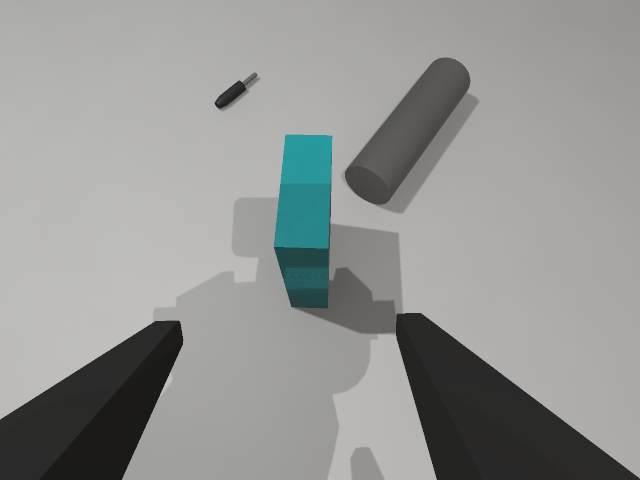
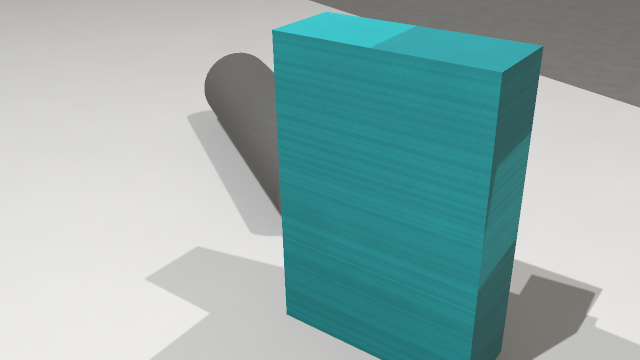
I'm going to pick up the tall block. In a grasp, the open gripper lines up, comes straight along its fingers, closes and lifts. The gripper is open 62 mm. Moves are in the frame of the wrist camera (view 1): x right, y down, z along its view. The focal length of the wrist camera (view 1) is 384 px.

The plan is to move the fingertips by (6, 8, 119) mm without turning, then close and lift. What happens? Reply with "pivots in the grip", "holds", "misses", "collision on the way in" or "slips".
holds

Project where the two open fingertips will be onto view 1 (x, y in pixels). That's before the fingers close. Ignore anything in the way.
(263, 297) and (367, 294)

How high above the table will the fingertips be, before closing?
23 mm

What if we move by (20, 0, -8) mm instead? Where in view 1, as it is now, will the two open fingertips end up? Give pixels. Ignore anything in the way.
(246, 337) and (477, 330)

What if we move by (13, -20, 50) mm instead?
(256, 253) and (403, 249)

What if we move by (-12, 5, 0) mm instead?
(141, 349) and (355, 342)
